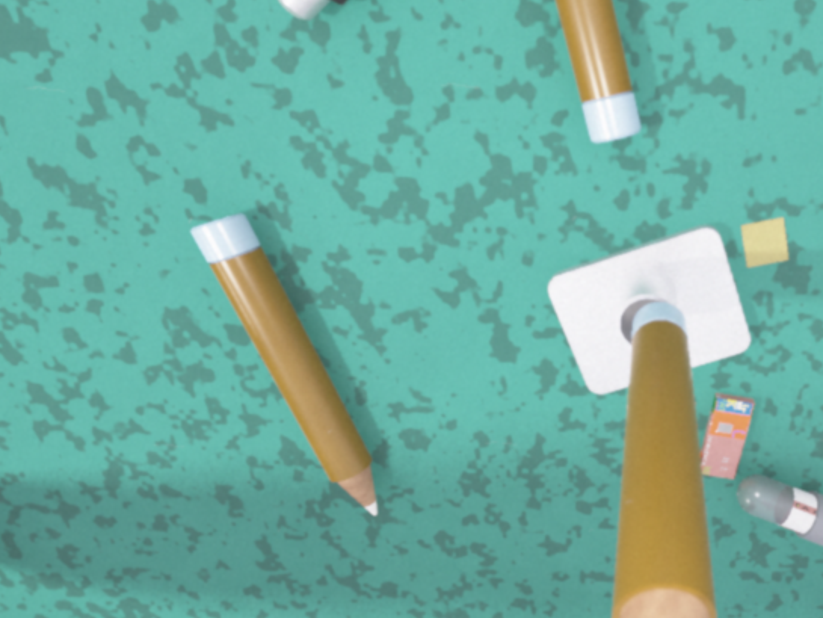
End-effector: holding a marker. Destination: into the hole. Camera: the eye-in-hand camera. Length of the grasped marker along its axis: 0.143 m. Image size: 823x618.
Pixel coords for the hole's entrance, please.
[647, 324]

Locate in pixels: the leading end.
[659, 325]

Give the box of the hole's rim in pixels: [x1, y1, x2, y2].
[619, 298, 674, 349]

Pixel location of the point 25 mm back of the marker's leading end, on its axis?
[660, 361]

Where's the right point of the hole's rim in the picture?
[674, 324]

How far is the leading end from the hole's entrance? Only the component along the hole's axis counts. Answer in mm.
2 mm

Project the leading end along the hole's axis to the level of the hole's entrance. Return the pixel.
[659, 323]

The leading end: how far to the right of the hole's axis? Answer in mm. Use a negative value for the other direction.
+4

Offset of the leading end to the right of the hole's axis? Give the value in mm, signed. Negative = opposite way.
+4

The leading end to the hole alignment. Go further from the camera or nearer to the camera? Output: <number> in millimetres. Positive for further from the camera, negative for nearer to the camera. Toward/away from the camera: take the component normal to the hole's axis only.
+1

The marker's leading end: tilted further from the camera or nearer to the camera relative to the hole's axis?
nearer

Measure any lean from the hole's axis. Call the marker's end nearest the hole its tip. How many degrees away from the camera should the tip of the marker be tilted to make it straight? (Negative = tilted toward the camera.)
5°

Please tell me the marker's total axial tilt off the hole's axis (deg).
5
